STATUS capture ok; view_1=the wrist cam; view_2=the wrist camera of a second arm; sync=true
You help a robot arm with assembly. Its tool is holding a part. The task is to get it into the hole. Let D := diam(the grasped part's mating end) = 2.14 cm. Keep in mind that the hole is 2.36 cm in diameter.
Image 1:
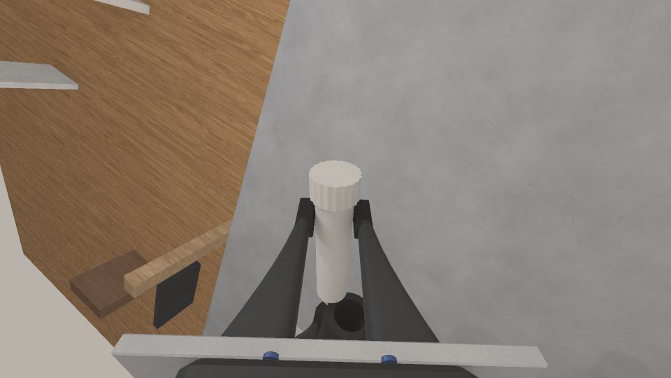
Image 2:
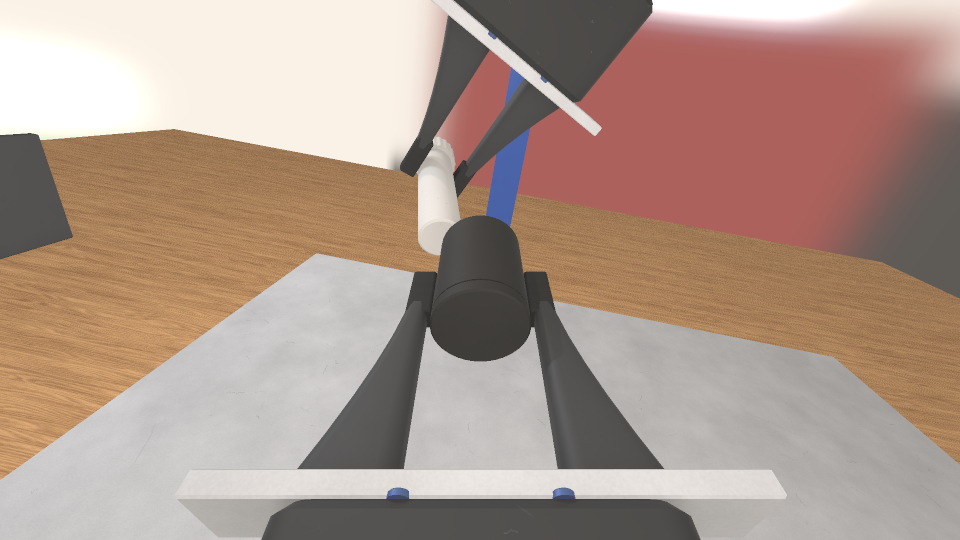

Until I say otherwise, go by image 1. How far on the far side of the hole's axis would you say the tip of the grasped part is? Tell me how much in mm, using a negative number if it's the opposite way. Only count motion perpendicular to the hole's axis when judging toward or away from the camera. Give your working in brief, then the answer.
Image 1: tip at (331, 290), hole at (350, 314)
Image 2: tip at (440, 238), hole at (480, 249)
Let g be the gap along the axis, d the offset away from image 1's camera, and s the offset to the right in image 1
s ≈ -17.7 mm
In image 1 it looks 9.2 mm out along the axis: 0.52 g + 0.85 d + 0.07 s = 9.2
In image 2 it looks 5.3 mm out along the axis: 0.54 g - 0.79 d - 0.27 s = 5.3
Solving: g = 10.0 mm, d = 6.2 mm
Final answer: 6.2

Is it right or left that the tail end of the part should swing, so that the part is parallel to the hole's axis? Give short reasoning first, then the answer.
Tip at (331, 290)
50 mm back along its center line: (333, 239)
If it were straight, that would be at (345, 241)
The difference has a component of 11.9 px left
At about 1.66 px/mm, that's 11.9 / 1.66 = 7.2 mm
Its tail end leans asin(7.2 / 50) = 8° that way, so its tip points right
Final answer: right

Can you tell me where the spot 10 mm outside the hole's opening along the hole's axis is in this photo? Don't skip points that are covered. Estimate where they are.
(353, 307)

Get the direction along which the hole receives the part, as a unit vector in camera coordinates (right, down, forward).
[-0.17, 0.80, 0.57]

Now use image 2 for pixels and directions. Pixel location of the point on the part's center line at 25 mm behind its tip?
(438, 211)

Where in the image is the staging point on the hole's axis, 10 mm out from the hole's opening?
(480, 238)

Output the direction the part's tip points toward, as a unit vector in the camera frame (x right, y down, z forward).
[0.13, 0.64, -0.76]

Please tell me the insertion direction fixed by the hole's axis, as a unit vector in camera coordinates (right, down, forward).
[0.00, 0.59, -0.81]

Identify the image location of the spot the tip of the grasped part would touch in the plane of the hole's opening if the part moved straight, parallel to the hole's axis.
(438, 250)

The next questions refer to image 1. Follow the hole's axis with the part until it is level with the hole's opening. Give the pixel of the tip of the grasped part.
(329, 297)

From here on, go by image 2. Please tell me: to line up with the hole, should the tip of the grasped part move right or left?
right

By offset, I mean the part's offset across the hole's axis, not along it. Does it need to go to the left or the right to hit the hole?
right
